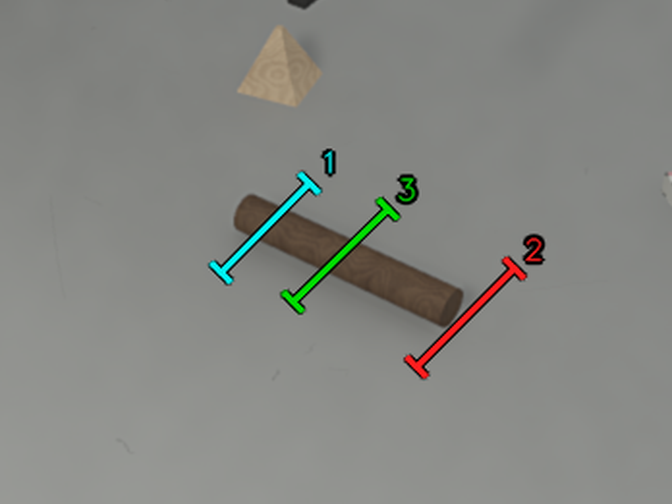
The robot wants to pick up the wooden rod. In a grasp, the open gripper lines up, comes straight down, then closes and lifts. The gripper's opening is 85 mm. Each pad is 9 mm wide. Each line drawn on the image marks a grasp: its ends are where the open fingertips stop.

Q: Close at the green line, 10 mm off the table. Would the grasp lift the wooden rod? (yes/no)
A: yes
